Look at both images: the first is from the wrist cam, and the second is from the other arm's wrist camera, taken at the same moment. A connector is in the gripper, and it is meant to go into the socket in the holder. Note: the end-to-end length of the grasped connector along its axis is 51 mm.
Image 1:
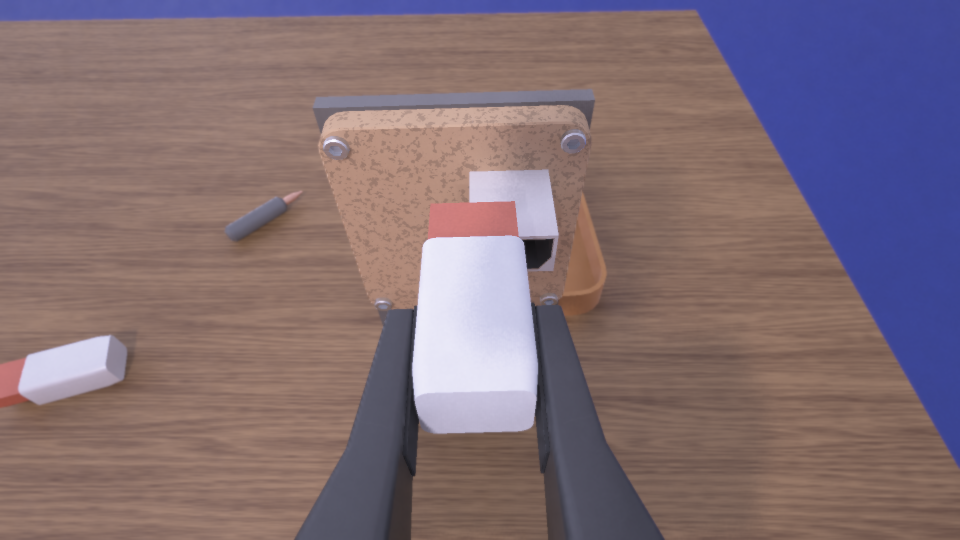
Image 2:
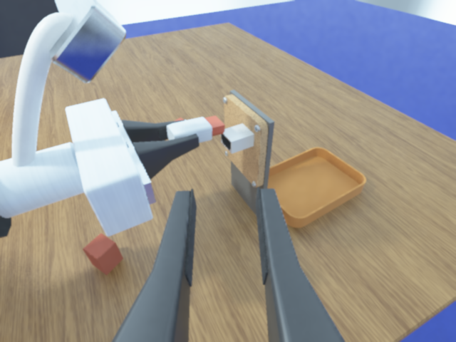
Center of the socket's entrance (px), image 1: [513, 255]
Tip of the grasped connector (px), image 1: [473, 220]
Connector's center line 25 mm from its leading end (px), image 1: [474, 299]
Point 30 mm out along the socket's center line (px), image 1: [521, 355]
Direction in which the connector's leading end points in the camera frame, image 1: [-0.02, -0.73, 0.68]
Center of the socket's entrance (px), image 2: [225, 141]
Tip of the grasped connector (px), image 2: [220, 125]
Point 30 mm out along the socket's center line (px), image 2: [198, 151]
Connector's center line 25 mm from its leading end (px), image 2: [196, 130]
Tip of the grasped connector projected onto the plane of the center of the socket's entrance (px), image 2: [220, 125]
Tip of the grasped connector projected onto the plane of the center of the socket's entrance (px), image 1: [473, 218]
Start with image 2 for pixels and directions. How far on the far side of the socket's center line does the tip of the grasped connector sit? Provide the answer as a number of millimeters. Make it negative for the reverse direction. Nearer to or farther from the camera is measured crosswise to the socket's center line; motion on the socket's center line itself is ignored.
-0.4
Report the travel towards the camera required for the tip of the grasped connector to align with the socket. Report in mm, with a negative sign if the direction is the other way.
-0.4
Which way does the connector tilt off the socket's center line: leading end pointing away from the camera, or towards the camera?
Away
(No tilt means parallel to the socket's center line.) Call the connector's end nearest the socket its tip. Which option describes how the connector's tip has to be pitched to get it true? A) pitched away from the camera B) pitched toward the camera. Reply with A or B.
B
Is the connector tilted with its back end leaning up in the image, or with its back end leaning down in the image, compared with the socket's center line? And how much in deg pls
3° up
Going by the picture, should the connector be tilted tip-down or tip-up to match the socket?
tip-up
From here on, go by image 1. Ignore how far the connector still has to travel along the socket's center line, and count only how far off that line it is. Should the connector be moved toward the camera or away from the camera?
away from the camera
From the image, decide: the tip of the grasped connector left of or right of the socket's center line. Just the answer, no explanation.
Left
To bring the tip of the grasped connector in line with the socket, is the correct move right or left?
Right
